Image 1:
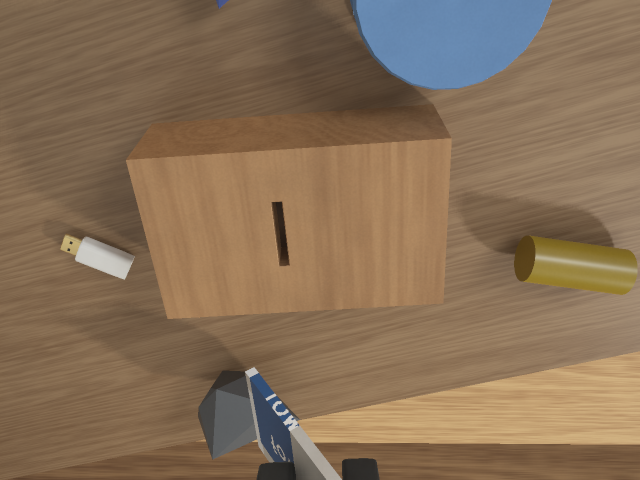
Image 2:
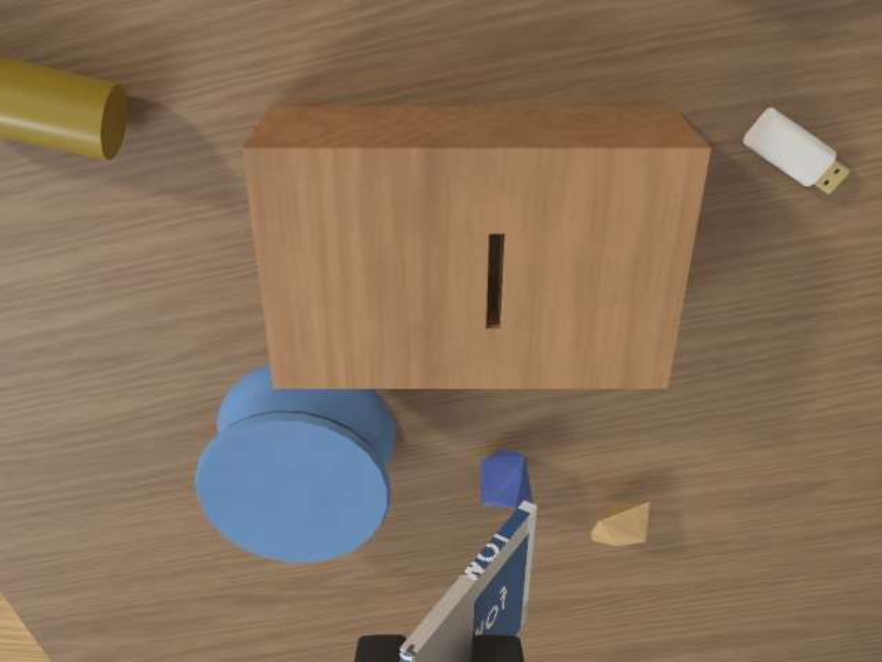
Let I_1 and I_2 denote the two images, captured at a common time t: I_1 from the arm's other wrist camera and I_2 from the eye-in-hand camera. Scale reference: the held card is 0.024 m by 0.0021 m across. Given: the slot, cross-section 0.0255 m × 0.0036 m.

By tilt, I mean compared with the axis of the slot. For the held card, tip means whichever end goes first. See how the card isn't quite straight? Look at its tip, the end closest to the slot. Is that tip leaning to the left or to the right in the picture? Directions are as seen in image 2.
Right
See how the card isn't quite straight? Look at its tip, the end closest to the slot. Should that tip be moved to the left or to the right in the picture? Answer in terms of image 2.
Left
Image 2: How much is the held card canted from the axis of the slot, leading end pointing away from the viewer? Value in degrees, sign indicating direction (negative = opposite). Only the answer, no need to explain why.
9
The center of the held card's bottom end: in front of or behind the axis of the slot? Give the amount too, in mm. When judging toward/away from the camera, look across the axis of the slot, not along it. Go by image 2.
Behind, 5.7 mm
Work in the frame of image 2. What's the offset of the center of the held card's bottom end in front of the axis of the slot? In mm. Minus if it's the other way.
-5.7
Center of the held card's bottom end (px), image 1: (256, 408)
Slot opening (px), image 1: (280, 235)
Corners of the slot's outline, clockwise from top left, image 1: (271, 202), (281, 201), (289, 265), (279, 266)
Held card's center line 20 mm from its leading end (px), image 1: (305, 476)
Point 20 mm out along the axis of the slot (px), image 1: (276, 268)
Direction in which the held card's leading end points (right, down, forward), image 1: [-0.55, -0.44, 0.71]
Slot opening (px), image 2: (495, 283)
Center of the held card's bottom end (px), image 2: (525, 562)
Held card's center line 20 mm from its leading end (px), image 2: (457, 651)
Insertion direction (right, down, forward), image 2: [0.00, -0.51, 0.86]
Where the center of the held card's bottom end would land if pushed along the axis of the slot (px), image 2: (494, 303)
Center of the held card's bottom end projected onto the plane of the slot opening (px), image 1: (278, 220)
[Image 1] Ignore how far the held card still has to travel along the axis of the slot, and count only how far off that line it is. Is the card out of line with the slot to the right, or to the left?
left
